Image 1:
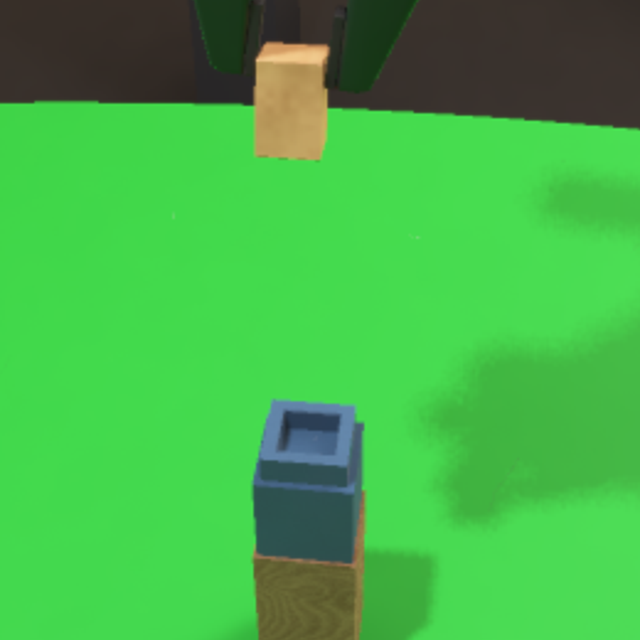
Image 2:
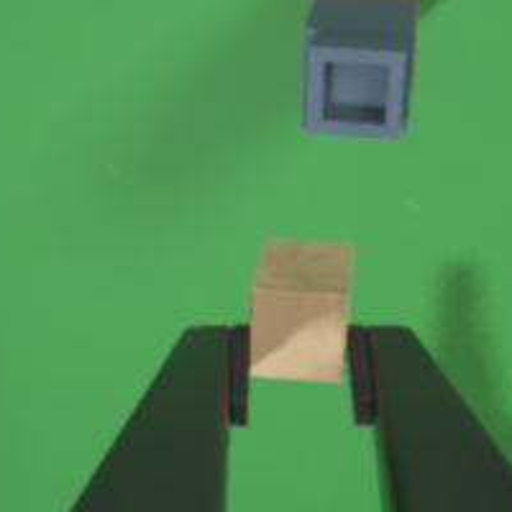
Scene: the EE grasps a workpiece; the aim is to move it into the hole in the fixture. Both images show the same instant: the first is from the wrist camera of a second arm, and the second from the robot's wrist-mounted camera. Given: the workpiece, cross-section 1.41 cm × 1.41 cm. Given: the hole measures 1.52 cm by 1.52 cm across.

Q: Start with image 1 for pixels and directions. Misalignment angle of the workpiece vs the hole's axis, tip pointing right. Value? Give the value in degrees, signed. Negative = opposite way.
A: -3
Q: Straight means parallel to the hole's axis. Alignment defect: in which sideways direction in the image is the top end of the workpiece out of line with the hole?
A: Right
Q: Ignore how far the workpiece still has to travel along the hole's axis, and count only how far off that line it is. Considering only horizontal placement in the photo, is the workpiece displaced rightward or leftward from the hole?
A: It's displaced leftward.
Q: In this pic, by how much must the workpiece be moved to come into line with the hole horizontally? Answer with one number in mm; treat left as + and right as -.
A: -2.0 mm
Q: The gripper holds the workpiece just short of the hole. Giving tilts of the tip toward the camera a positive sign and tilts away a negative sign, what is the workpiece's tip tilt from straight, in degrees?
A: +11°
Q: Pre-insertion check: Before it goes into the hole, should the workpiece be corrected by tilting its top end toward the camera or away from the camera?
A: Its top end should be tilted 11° toward the camera.
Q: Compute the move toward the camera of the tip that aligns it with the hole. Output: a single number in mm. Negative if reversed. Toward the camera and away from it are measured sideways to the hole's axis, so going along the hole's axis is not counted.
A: 2.5
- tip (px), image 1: (291,148)
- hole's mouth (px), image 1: (308,431)
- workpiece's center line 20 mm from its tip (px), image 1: (292,61)
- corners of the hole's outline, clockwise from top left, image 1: (284,410), (340,414), (334,454), (275,450)
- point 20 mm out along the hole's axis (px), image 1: (307,375)
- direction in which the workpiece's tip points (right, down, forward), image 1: [0.01, 0.80, 0.59]
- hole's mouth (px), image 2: (355,94)
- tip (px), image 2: (308,280)
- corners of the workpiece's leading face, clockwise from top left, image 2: (267,237), (353,243), (348,321), (265,316)
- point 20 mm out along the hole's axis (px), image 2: (349,128)
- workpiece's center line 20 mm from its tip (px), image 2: (298,331)
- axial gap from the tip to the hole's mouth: 85.6 mm
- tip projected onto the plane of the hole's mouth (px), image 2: (345,85)
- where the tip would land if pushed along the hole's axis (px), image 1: (301,425)
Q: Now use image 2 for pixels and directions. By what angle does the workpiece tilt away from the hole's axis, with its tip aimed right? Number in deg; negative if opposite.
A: 0
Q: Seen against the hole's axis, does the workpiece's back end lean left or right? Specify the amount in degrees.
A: 0°
